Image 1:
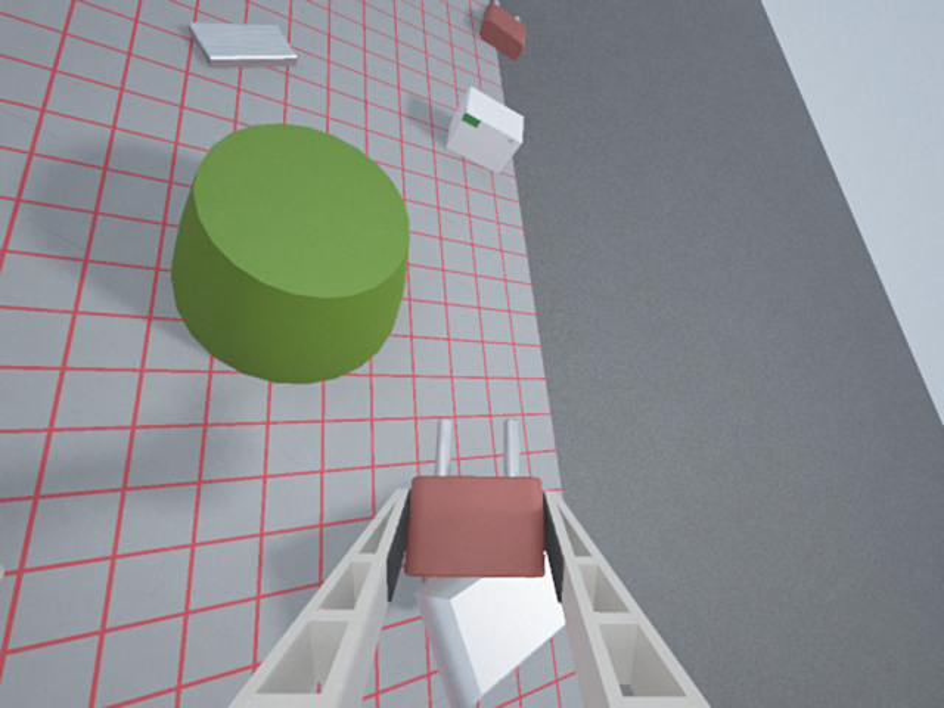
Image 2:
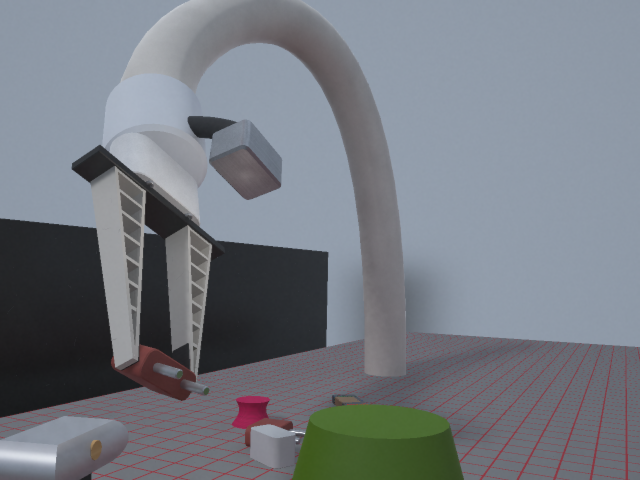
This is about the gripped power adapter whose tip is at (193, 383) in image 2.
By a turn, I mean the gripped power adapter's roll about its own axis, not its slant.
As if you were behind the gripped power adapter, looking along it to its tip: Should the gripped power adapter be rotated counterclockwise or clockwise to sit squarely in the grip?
Clockwise

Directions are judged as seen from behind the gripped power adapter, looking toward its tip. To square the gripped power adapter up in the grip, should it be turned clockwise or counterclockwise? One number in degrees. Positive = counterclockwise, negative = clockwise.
-3
